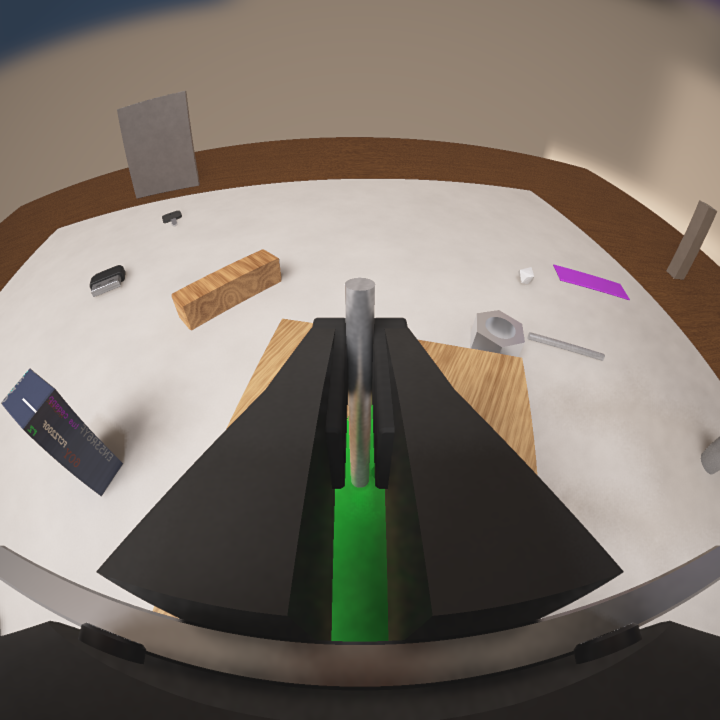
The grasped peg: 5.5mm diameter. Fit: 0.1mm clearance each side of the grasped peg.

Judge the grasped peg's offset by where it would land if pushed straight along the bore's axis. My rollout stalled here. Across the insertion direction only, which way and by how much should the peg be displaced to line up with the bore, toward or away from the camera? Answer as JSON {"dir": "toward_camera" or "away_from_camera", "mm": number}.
{"dir": "away_from_camera", "mm": 8}

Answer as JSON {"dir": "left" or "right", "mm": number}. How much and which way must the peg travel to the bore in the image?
{"dir": "right", "mm": 6}

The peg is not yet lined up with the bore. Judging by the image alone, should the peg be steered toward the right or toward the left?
Toward the right

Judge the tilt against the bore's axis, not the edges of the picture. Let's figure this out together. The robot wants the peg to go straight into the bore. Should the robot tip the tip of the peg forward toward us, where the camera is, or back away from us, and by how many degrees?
Back away from us, 9 degrees.

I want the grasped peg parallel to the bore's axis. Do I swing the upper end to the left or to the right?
Right

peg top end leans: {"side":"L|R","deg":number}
{"side":"L","deg":3}

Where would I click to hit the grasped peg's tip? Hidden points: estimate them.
[360, 480]

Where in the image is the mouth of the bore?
[379, 472]

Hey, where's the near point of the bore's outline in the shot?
[378, 479]

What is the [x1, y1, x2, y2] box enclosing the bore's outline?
[371, 464, 388, 479]

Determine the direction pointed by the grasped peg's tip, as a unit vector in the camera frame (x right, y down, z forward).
[0.00, 0.79, 0.62]

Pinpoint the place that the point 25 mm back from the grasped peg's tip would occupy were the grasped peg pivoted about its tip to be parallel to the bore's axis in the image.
[363, 439]

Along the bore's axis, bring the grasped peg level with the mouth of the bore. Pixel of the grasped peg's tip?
[359, 490]
